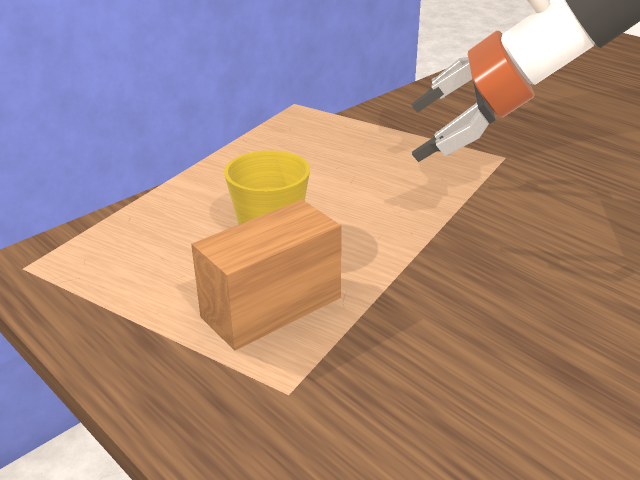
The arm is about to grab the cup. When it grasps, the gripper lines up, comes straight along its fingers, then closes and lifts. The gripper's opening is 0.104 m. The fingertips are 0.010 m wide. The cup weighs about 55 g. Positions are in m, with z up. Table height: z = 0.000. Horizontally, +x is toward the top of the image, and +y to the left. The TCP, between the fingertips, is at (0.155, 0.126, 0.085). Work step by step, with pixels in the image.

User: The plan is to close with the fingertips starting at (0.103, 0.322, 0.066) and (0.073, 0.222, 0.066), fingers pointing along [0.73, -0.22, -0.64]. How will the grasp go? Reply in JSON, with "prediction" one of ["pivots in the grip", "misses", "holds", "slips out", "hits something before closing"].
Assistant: Open fingertips: (209, 174) and (316, 190)
Their height above the table: 0.066 m
Way in: clear.
The fingers overlap it by 0.016 m from their tips.
Width at the pads: 0.074 m
Once gripped, the pads press on it about 20° from head-on.
Weight: about 55 g
Center of mass: (269, 206)
The pads can hold that.
Answer: {"prediction": "holds"}
